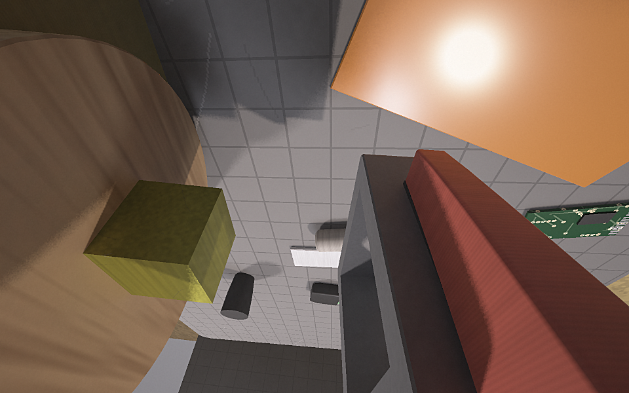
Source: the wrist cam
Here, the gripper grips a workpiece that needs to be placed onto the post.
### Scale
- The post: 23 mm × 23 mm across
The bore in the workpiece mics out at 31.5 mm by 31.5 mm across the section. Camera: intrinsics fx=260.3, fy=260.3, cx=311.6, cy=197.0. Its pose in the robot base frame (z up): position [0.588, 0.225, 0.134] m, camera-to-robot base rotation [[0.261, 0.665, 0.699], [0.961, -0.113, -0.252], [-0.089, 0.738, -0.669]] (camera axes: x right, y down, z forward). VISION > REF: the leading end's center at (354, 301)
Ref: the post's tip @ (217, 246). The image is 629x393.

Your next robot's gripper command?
Tilt the workpiece's tail end 3° down in the image, pivoting on its leading end. Roll it 7° counterclockwise, as seen from its tail end. Shift the workpiece 0.0087 m up in the image and 0.0187 m away from the camera. Then push it straight on.
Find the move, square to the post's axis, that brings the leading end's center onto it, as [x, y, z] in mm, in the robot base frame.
[12.4, -4.1, -16.0]
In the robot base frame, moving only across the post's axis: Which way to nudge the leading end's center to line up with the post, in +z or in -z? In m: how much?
0.0160 m -z
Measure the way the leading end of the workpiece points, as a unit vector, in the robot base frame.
[-0.31, -0.95, 0.05]
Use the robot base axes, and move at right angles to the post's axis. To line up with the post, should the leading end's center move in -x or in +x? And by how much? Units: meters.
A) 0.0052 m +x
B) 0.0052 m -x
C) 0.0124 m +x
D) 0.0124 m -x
C
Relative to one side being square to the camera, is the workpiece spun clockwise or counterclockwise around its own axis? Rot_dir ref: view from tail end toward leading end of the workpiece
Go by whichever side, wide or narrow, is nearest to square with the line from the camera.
Clockwise
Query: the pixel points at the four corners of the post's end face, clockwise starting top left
(222, 188), (235, 235), (212, 303), (188, 264)
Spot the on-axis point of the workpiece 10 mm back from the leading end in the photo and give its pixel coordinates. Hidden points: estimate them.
(405, 304)
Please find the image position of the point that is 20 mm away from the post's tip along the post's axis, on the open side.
(289, 254)
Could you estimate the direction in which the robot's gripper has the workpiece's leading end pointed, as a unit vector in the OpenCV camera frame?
[-1.00, -0.06, -0.01]
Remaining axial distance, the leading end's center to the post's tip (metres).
0.0354 m
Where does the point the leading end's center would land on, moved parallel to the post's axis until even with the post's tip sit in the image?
(176, 281)
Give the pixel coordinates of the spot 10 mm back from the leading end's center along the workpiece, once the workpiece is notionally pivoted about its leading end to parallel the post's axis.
(405, 306)
